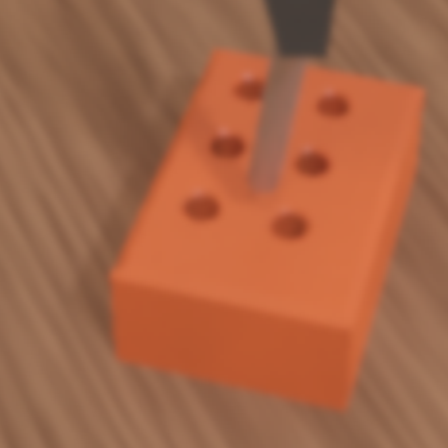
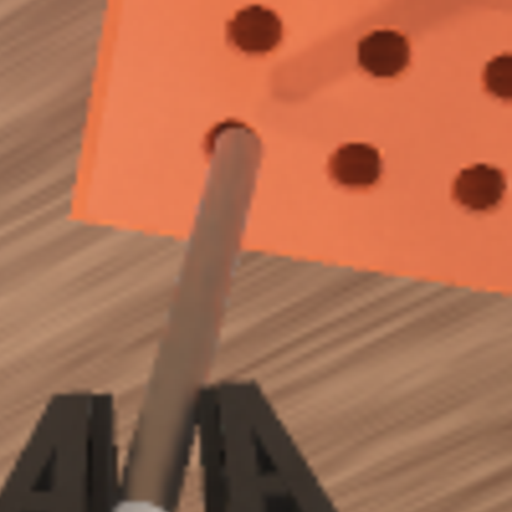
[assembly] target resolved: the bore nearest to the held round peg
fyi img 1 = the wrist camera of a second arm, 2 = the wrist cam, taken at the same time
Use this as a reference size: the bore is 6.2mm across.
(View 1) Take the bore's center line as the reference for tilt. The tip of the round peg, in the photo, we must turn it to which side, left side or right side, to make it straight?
right
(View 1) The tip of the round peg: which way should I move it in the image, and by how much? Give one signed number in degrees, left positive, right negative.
-7°
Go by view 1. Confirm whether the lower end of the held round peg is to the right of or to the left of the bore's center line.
left
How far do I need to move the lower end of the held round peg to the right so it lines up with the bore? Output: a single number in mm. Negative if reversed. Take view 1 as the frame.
4.6
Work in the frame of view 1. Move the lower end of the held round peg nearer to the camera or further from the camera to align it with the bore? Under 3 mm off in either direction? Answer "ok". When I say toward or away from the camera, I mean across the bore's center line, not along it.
ok
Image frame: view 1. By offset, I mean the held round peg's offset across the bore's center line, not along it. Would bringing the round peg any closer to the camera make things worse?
No
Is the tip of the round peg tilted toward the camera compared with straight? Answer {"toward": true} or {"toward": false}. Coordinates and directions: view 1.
{"toward": false}
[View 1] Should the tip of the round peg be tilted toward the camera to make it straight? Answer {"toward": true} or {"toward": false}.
{"toward": true}
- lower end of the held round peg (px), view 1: (262, 179)
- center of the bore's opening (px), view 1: (289, 224)
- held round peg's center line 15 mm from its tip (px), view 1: (274, 123)
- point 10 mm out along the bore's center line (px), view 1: (291, 181)
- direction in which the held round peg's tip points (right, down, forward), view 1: [-0.16, 0.65, 0.74]
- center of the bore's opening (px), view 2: (232, 146)
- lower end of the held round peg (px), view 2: (239, 148)
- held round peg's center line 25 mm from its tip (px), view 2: (201, 293)
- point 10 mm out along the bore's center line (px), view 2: (229, 189)
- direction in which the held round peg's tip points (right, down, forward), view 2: [0.15, -0.49, 0.86]
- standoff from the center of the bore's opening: 8.9 mm
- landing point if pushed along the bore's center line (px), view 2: (241, 111)
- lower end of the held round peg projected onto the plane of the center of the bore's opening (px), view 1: (262, 217)
